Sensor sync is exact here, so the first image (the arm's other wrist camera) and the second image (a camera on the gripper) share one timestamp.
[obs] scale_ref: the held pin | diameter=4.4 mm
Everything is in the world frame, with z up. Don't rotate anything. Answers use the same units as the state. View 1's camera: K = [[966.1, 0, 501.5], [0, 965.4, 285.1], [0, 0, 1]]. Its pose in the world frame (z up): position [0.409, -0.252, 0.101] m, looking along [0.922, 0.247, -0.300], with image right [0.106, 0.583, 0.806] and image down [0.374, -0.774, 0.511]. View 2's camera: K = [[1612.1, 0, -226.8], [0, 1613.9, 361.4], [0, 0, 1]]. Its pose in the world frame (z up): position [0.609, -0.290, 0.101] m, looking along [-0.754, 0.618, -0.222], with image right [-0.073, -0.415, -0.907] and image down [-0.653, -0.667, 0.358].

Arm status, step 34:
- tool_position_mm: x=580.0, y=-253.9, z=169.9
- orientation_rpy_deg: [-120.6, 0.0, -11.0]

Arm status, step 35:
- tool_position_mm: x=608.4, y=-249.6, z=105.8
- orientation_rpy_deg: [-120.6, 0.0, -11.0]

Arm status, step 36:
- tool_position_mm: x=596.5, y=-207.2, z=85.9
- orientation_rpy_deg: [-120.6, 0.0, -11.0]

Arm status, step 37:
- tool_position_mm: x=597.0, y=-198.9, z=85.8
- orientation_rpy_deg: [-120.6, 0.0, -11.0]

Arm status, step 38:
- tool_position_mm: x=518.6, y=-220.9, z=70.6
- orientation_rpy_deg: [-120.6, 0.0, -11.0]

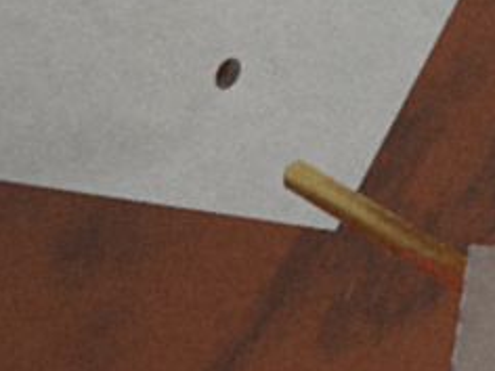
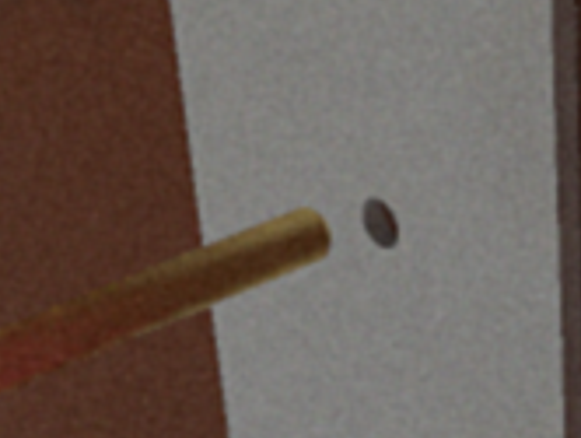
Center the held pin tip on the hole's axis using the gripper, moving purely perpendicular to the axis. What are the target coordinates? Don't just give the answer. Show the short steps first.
Now at x=518.6, y=-220.9, z=70.6
Move by x=-8.5, y=4.5, z=0.0
x: 518.6 - 8.5 = 510.1
y: -220.9 + 4.5 = -216.4
z: 70.6 + 0.0 = 70.6
Final answer: x=510.1, y=-216.4, z=70.6
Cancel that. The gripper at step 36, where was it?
x=596.5, y=-207.2, z=85.9
